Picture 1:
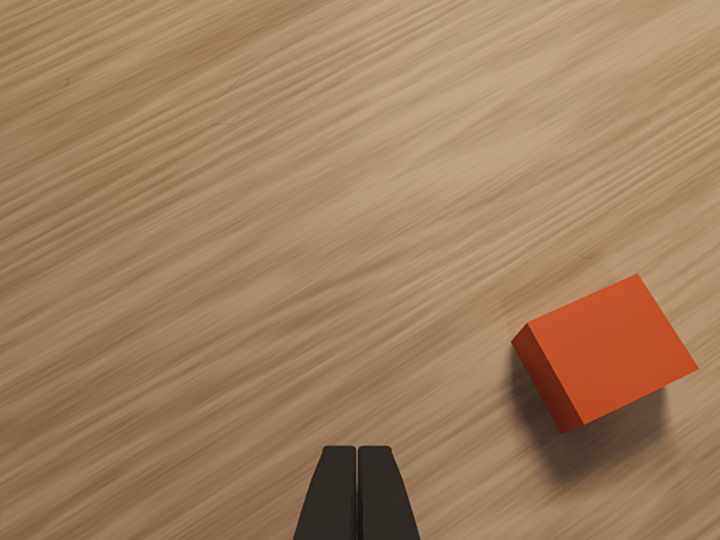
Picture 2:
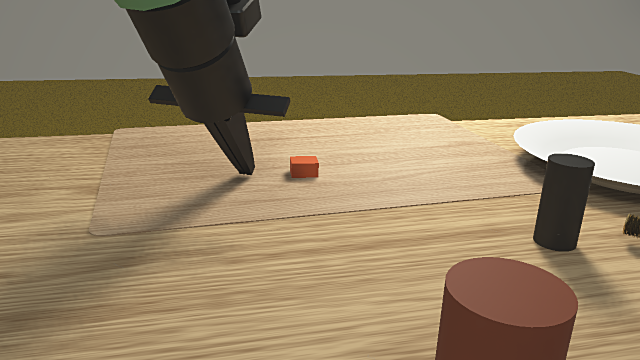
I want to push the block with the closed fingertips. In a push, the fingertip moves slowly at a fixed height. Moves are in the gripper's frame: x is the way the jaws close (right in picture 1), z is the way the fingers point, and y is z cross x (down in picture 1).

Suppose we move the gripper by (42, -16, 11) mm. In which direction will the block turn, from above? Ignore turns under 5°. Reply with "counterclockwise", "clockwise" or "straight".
straight
